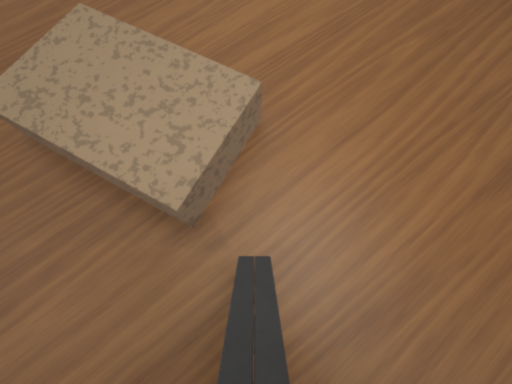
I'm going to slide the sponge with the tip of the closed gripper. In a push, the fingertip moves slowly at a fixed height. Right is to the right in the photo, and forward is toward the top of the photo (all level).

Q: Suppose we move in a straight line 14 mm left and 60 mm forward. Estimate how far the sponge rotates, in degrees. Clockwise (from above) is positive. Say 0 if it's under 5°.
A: -13

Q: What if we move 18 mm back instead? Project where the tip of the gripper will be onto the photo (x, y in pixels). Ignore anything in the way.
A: [254, 319]

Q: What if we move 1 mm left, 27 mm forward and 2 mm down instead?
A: [251, 201]
